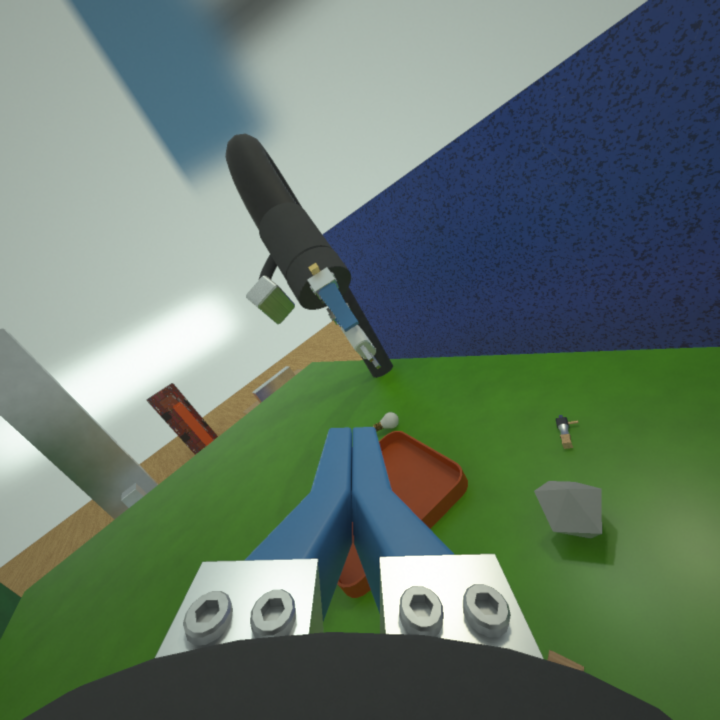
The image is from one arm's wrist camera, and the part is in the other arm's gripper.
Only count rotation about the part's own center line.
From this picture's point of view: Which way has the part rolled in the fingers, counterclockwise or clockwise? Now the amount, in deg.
Counterclockwise, 7 degrees
